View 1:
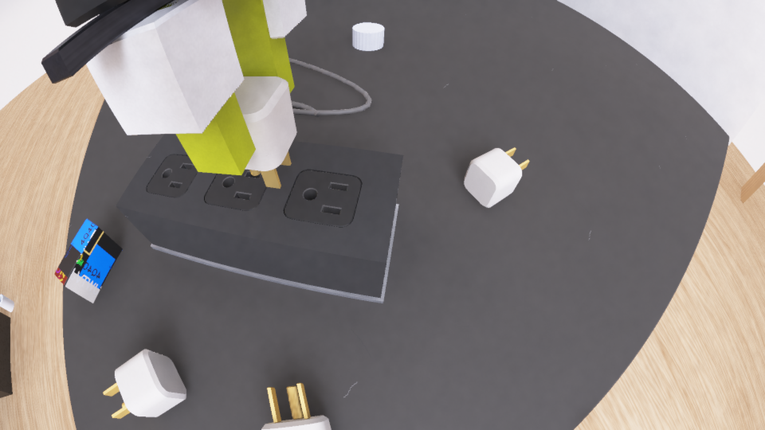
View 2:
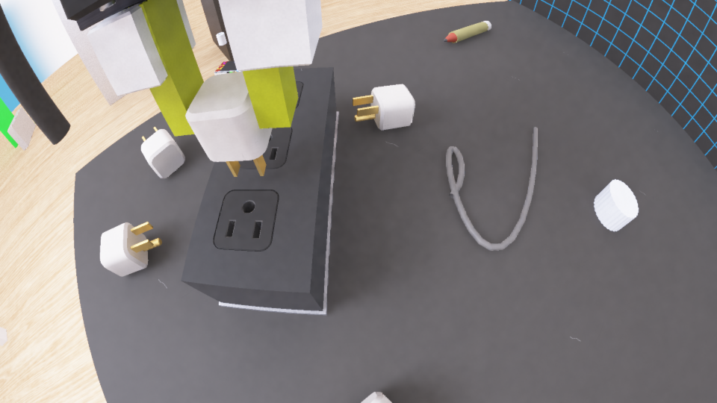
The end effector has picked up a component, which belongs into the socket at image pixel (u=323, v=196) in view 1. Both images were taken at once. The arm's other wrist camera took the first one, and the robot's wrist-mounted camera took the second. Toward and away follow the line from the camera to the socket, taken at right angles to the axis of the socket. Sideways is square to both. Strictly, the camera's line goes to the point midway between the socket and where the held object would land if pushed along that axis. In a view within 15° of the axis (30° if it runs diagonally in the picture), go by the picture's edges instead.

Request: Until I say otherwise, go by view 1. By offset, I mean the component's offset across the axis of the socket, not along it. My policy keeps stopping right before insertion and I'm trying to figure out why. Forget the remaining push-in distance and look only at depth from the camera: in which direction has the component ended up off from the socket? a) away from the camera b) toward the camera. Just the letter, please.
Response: a
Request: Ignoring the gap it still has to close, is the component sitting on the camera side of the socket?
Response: No
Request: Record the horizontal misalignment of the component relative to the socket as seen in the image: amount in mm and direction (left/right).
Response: 20.4 mm left
